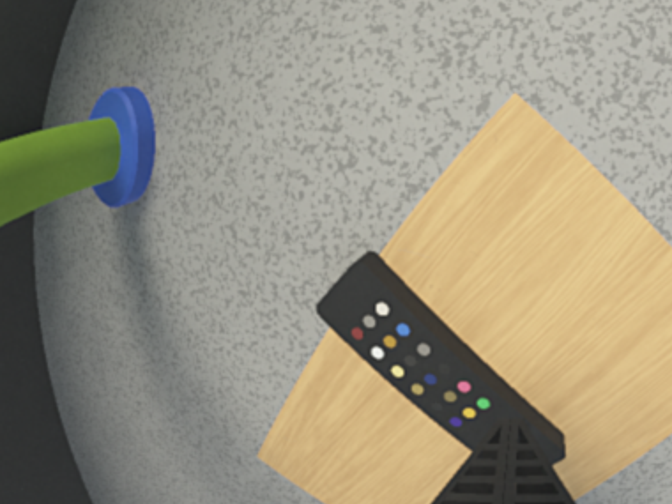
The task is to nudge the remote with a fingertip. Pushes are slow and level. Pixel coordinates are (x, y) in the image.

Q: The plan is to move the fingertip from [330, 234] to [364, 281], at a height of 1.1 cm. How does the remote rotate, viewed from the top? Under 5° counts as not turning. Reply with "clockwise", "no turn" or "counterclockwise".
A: no turn
